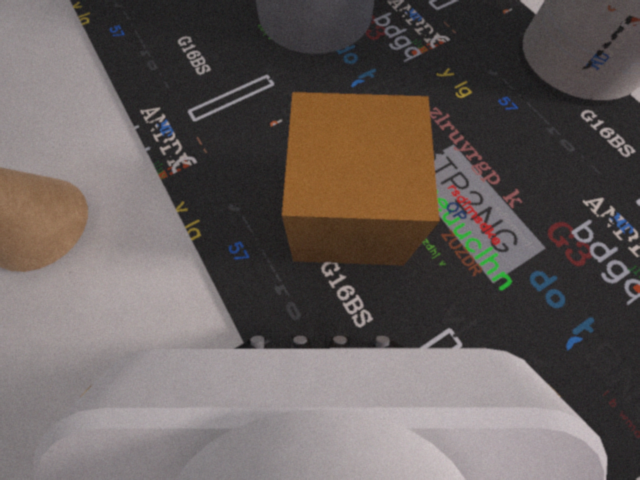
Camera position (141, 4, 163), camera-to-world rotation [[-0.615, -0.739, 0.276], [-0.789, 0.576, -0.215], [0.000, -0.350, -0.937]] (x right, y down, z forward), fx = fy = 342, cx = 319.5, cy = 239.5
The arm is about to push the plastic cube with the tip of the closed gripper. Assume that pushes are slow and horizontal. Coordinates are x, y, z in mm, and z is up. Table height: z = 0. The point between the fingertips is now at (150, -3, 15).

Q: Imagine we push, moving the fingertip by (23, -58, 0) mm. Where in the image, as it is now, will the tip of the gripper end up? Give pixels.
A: (387, 218)

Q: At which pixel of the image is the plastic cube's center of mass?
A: (353, 187)

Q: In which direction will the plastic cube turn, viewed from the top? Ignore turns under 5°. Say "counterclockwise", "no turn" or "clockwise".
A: counterclockwise
